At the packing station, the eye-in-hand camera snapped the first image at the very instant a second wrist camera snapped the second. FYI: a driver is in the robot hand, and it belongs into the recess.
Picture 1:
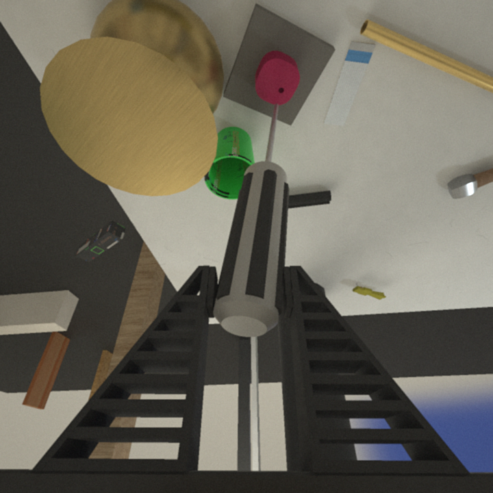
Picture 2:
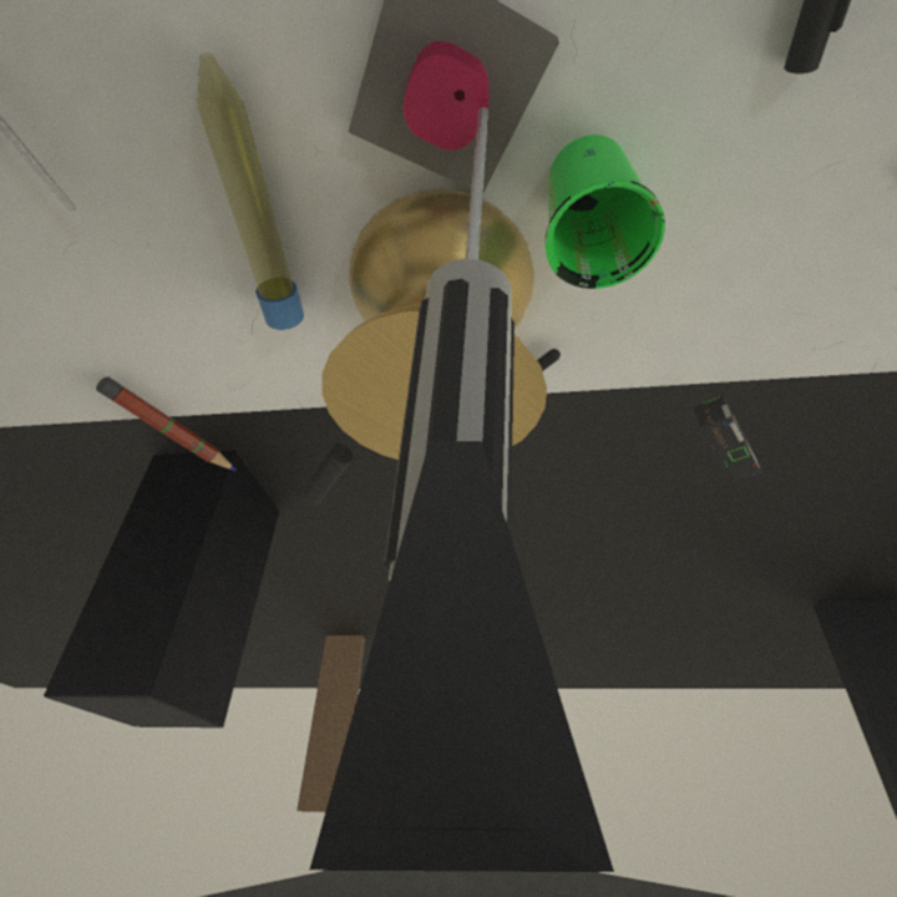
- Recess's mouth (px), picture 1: [281, 90]
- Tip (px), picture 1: [276, 105]
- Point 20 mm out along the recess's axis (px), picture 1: [283, 107]
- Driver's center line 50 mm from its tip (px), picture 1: [269, 150]
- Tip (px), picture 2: [483, 111]
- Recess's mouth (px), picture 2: [459, 96]
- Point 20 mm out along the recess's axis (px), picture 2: [458, 124]
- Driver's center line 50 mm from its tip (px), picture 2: [474, 222]
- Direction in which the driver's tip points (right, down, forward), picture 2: [0.07, -0.87, 0.49]
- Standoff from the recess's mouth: 0.0040 m
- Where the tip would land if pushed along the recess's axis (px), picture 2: [483, 106]
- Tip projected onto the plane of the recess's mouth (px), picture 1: [275, 102]
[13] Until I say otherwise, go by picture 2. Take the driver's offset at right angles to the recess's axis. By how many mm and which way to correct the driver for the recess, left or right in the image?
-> 7.1 mm left
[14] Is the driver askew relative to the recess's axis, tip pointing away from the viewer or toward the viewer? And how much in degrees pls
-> Toward, 8 deg
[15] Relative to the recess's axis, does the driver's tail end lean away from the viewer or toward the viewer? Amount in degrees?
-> Away, 8 deg
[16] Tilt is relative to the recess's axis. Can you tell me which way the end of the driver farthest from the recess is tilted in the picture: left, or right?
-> Left
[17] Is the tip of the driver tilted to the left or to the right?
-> The tip is tilted to the right.
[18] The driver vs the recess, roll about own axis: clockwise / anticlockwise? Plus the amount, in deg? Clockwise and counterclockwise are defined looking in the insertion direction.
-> Hard to tell from this view: somewhere between 9 deg clockwise and 20 deg anticlockwise. A closer look or another angle would help.
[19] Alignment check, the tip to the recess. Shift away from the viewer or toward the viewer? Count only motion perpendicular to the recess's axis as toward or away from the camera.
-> Toward
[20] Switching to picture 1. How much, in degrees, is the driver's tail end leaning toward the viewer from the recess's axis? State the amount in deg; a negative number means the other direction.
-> 4
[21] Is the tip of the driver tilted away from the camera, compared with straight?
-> Yes
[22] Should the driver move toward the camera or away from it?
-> toward
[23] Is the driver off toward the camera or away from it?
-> away
